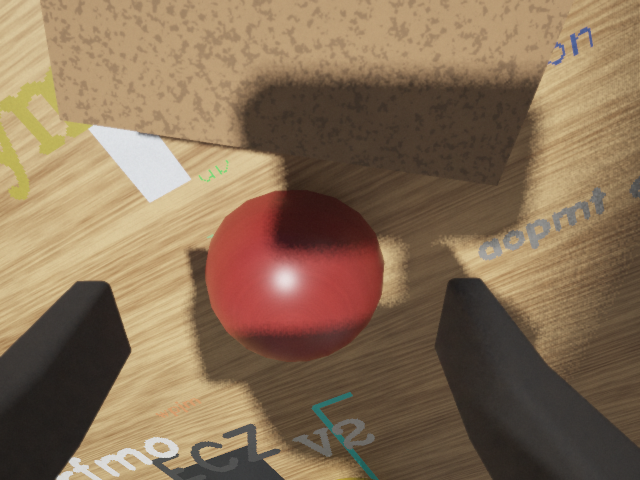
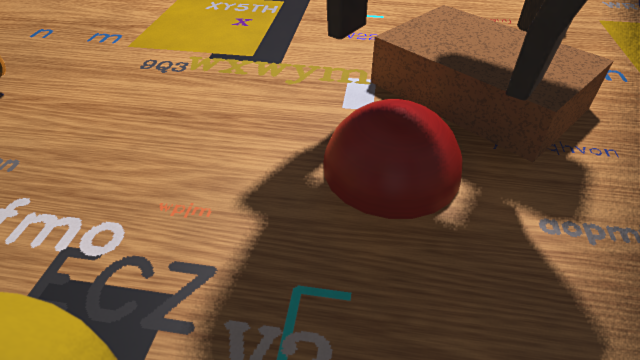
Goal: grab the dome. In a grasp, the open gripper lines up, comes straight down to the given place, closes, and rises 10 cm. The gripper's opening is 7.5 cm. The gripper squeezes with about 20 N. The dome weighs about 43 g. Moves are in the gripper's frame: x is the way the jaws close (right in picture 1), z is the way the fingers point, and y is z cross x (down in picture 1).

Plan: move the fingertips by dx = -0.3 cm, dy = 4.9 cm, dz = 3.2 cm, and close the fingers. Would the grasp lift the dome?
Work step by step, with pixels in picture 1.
Open fingertips: [184, 362] and [387, 360]
Their height above the table: 1.8 cm
Way in: clear.
The fingers overlap it by 1.0 cm from their tips.
They meet a corner or a slope.
That's too steep for friction to hold.
Answer: No

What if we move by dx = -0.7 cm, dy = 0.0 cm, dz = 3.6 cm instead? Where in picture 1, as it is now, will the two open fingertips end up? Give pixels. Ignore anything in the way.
[146, 242] and [384, 241]

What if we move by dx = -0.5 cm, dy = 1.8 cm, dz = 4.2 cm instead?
[172, 279] and [385, 277]

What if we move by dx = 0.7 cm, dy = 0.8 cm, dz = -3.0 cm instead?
[100, 465] and [517, 458]

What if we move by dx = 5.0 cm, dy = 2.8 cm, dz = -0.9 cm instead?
[335, 426] and [627, 421]

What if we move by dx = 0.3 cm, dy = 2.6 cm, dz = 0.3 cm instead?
[162, 383] and [434, 380]

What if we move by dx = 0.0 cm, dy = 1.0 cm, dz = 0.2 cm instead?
[134, 346] and [432, 343]

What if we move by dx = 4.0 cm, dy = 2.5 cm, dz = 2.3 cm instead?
[299, 329] and [532, 326]
